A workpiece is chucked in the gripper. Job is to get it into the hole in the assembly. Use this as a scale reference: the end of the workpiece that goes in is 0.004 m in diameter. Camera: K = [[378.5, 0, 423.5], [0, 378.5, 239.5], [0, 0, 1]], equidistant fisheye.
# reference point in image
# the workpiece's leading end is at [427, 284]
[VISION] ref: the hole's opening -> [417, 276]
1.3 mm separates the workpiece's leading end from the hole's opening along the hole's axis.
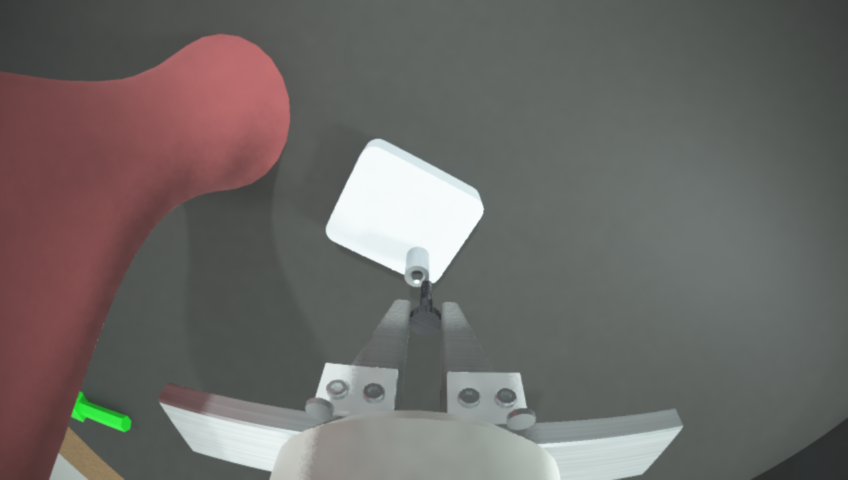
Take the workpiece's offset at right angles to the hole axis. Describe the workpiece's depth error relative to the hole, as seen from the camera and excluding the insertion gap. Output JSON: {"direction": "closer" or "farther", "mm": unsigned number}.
{"direction": "farther", "mm": 2.2}
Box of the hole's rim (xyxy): [410, 271, 423, 281]
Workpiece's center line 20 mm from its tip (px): [425, 323]
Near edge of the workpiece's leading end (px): [427, 279]
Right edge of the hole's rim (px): [423, 276]
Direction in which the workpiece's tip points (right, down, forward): [0.04, -0.48, 0.88]
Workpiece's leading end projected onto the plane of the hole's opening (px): [427, 282]
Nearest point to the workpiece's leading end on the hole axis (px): [416, 278]
